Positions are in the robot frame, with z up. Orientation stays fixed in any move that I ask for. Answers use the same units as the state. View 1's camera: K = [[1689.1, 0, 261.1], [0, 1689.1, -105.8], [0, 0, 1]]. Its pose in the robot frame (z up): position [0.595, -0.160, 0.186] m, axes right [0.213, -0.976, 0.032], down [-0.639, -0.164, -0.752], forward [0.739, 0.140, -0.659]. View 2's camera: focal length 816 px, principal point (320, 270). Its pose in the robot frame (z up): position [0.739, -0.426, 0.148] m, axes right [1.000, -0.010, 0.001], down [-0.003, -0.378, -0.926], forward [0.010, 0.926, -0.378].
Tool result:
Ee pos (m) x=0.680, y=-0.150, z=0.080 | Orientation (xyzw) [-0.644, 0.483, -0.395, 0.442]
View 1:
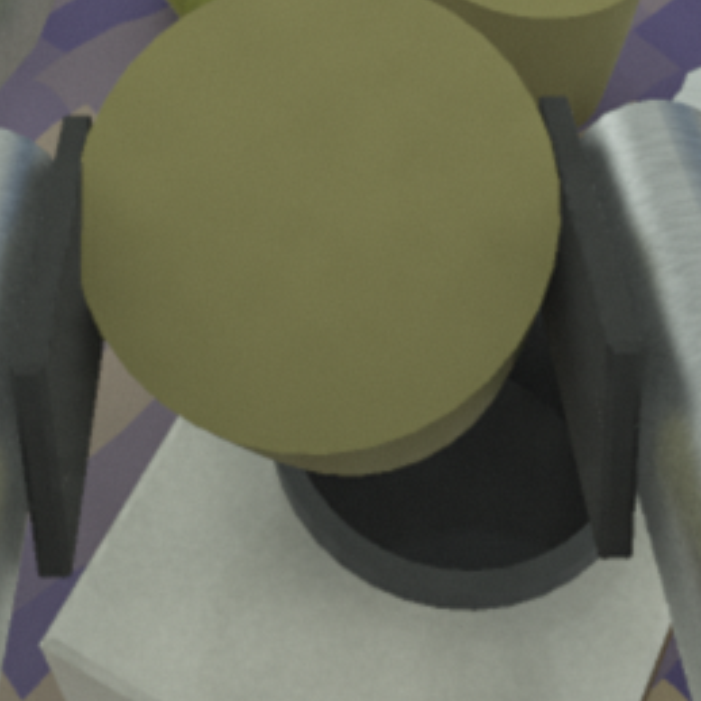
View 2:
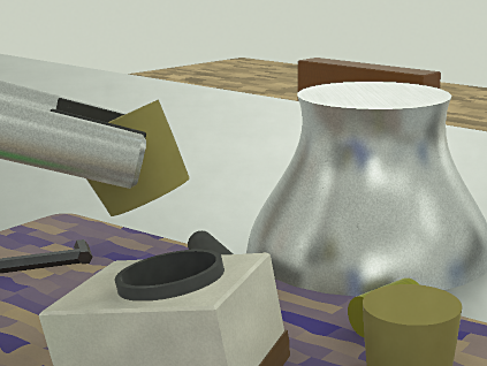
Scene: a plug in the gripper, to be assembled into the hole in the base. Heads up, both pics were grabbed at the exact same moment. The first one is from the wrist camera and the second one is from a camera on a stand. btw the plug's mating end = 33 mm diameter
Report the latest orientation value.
[-0.644, 0.483, -0.395, 0.442]
